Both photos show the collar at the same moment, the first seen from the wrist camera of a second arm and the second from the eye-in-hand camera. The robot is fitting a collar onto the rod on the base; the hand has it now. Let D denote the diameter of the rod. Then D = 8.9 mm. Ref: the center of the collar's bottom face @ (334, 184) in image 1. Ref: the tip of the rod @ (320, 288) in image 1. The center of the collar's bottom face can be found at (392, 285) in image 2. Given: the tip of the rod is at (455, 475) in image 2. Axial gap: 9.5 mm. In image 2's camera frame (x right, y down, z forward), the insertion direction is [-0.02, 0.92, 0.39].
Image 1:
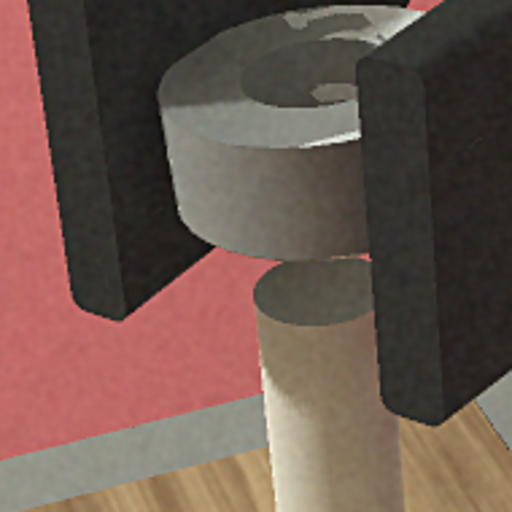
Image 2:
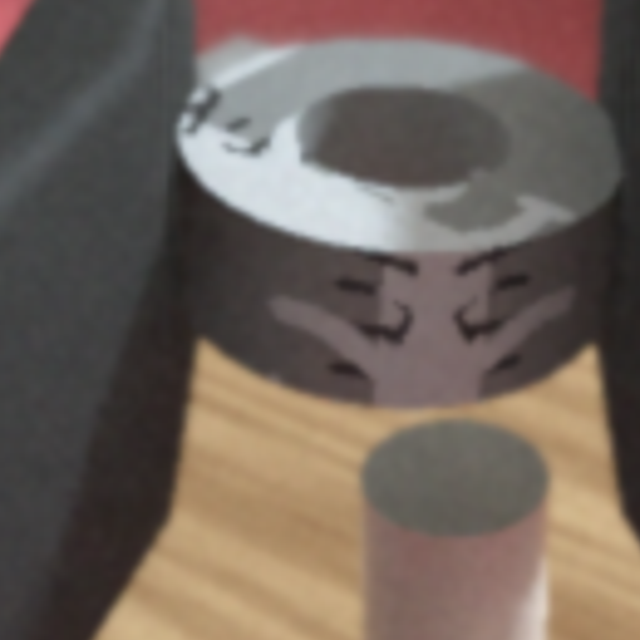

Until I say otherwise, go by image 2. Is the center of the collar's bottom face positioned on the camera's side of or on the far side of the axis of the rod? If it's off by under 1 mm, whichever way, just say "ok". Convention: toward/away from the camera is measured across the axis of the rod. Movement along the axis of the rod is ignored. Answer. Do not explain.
far side
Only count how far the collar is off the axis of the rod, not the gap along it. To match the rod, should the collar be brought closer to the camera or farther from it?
Closer
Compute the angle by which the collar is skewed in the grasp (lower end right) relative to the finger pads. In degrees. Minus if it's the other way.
-4
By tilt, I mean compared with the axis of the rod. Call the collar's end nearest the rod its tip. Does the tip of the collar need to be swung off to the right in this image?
Yes.
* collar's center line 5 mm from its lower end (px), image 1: (323, 113)
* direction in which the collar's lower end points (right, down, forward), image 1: [0.10, 0.87, 0.48]
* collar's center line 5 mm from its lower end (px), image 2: (399, 190)
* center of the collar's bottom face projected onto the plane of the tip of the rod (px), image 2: (392, 456)
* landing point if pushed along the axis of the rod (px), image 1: (345, 311)
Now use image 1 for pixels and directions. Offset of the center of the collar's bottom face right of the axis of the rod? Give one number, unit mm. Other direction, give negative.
1
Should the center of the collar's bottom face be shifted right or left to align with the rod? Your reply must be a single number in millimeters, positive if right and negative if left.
-1
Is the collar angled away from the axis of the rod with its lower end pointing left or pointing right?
right
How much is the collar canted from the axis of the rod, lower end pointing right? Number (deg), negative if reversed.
3
